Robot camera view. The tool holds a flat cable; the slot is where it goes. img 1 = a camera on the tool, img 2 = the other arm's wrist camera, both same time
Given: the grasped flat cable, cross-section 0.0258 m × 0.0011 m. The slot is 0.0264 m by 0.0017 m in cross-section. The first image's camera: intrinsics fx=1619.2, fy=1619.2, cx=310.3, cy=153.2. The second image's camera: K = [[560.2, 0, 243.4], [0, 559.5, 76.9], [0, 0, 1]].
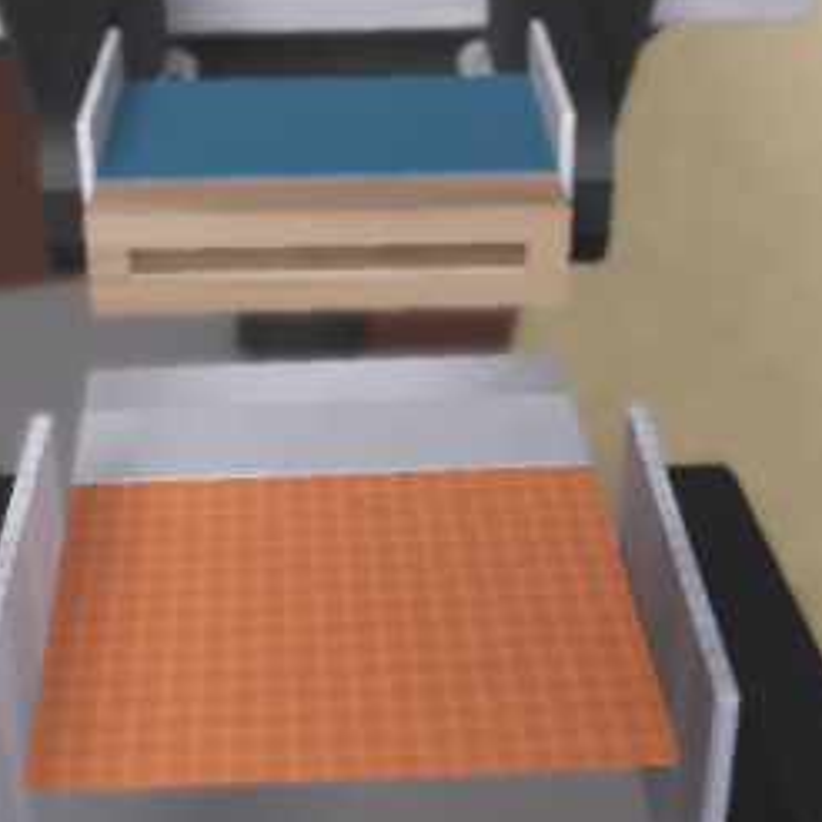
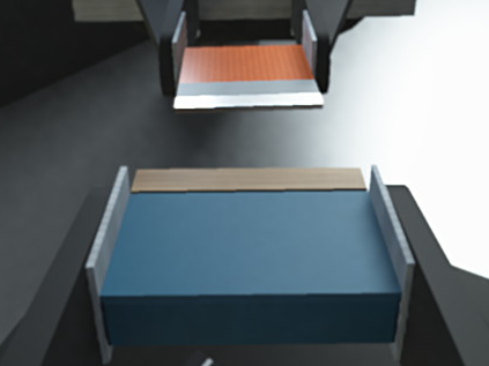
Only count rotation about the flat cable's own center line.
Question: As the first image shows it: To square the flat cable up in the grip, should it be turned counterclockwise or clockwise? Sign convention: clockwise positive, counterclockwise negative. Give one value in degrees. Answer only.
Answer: 0

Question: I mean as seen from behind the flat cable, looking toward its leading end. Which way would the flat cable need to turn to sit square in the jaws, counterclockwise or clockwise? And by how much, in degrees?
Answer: 0°

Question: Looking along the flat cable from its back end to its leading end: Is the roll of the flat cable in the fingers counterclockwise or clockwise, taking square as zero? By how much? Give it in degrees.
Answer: 0°
